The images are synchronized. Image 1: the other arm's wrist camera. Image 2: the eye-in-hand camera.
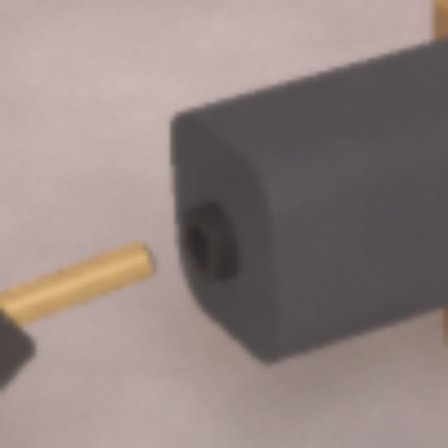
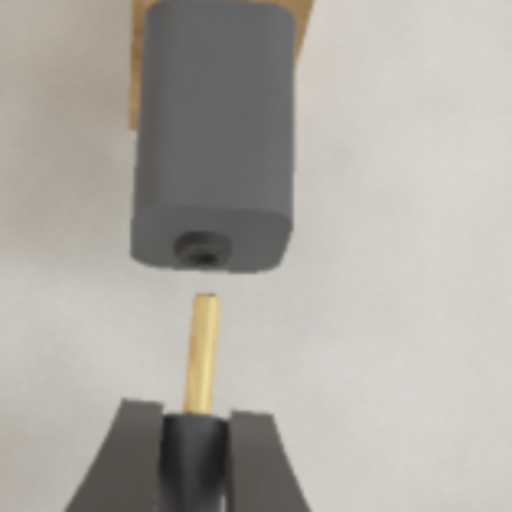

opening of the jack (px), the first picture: (199, 246)
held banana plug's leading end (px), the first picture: (149, 257)
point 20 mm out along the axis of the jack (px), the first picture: (22, 300)
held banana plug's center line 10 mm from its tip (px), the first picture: (59, 290)
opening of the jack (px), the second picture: (202, 258)
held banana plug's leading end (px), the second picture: (207, 295)
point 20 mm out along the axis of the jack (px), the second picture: (197, 389)
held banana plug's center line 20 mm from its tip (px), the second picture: (194, 432)
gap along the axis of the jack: 6.2 mm
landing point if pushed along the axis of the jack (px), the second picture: (209, 256)
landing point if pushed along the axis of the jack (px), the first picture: (202, 241)
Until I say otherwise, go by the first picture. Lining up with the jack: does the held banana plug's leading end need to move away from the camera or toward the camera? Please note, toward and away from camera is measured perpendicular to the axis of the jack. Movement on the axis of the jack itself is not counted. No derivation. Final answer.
away
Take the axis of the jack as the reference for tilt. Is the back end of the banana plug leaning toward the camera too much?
No
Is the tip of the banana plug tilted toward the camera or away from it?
toward
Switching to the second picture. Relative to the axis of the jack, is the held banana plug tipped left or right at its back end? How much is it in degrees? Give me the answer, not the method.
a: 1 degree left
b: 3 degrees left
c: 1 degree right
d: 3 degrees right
b
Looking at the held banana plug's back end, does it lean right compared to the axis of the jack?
no
